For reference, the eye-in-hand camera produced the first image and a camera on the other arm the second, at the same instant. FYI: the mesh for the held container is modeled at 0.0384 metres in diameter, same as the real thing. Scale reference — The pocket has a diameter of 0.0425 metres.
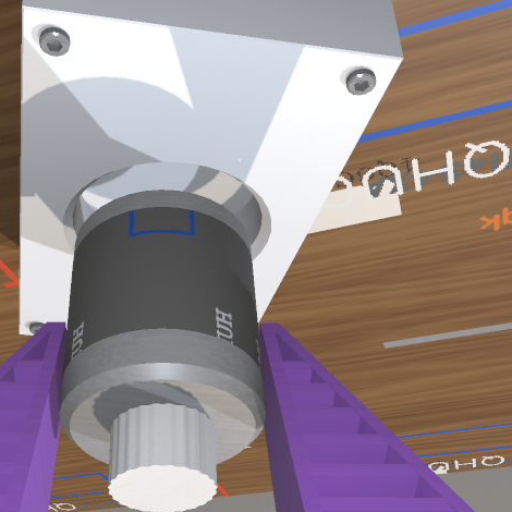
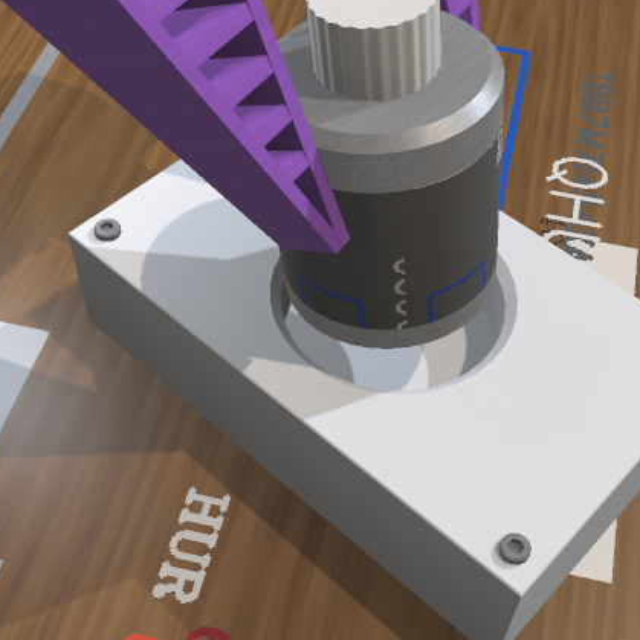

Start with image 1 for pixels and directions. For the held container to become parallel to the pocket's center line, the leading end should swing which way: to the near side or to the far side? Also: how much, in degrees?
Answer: Near side, 7.8°
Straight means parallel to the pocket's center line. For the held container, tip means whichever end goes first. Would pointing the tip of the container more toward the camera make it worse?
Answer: No
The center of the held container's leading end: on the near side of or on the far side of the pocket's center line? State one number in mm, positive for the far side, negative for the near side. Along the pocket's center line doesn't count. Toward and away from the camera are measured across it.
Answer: -0.5
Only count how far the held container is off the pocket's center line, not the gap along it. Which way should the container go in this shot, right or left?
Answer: It should go right.
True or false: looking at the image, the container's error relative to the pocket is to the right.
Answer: False
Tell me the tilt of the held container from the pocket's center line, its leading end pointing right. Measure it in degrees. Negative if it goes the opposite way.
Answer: -0.2
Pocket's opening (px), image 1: (167, 231)
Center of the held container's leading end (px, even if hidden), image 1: (162, 248)
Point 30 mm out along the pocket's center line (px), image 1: (166, 350)
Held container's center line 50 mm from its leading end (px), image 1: (162, 450)
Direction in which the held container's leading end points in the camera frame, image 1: [0.00, -0.80, 0.60]
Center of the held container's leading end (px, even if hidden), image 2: (390, 277)
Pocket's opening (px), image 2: (394, 291)
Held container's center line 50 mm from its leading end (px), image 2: (375, 39)
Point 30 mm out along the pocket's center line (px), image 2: (407, 175)
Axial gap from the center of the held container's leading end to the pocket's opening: 4.8 mm
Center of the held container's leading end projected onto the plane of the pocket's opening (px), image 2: (389, 294)
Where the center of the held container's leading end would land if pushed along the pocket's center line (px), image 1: (162, 230)
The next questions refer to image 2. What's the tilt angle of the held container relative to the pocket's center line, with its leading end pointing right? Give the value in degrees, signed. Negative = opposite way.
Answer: 6.8
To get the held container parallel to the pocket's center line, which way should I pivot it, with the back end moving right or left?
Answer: Right
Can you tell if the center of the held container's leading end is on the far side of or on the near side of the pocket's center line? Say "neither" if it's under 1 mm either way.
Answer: neither
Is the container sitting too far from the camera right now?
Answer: No
